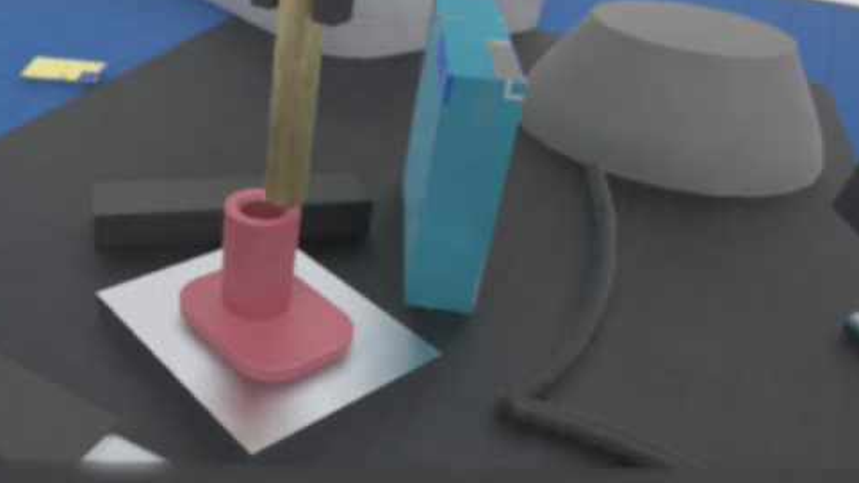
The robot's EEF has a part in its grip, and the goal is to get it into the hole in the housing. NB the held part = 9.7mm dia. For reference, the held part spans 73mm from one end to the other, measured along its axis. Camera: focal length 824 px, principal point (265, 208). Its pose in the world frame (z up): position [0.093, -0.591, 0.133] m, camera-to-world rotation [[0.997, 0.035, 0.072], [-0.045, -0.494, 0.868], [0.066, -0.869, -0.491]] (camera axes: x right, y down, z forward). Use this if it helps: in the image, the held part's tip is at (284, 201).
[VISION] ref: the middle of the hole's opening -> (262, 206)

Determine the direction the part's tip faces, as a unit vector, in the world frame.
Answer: [0.00, 0.00, -1.00]
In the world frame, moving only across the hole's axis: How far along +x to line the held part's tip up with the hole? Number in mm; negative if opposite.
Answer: -4.9
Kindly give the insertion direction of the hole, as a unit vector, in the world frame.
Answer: [0.00, 0.00, -1.00]
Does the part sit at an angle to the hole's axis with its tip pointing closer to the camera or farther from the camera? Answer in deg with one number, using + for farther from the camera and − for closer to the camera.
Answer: 0
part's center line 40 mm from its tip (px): (299, 33)
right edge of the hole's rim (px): (284, 208)
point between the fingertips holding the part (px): (300, 12)
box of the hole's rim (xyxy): [241, 196, 284, 217]
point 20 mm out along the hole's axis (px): (268, 128)
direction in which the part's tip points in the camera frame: [-0.07, 0.87, 0.49]
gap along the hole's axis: 2.4 mm
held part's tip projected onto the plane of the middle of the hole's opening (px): (283, 210)
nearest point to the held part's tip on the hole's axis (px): (263, 197)
